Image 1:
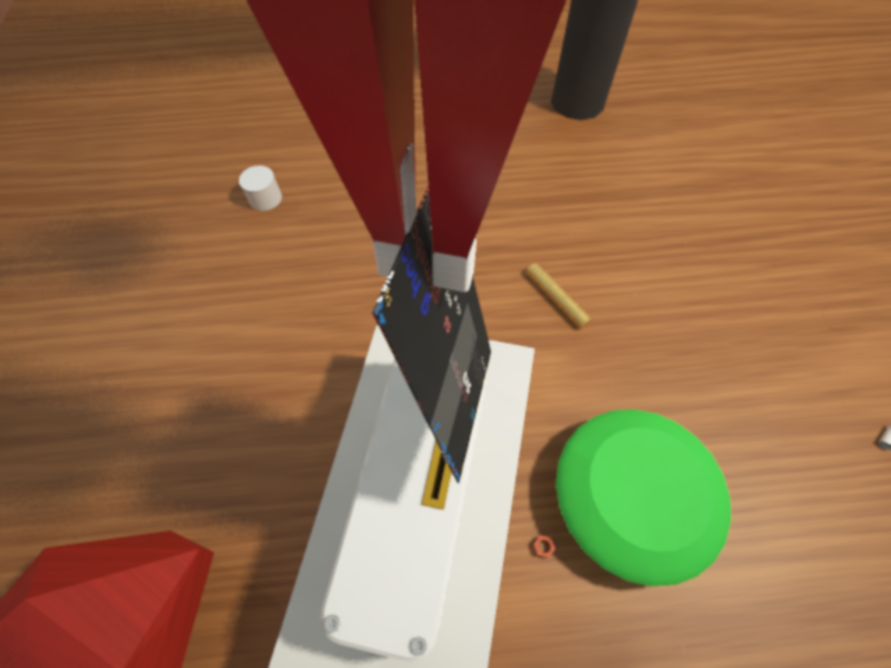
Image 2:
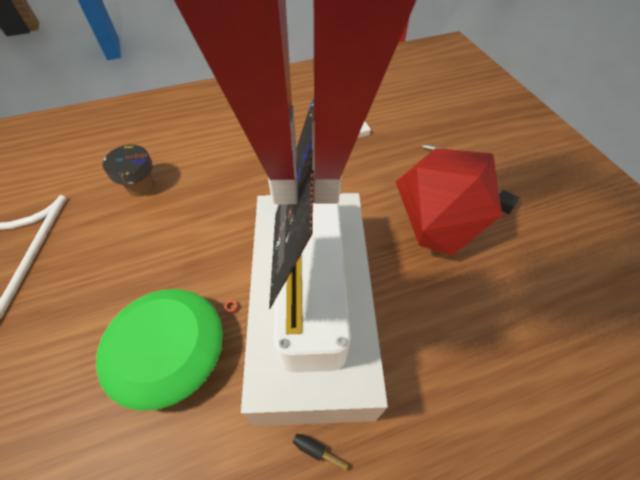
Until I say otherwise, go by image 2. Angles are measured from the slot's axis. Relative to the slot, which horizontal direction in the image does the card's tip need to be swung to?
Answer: Right
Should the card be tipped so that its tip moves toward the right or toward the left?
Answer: Its tip should move toward the right.
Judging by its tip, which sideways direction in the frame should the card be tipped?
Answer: Right
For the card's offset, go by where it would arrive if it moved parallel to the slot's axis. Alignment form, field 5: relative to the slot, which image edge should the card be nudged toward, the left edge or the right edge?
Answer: Right edge
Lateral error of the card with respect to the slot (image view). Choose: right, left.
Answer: Left
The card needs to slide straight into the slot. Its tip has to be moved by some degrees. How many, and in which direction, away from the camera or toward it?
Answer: 11 degrees, toward the camera.
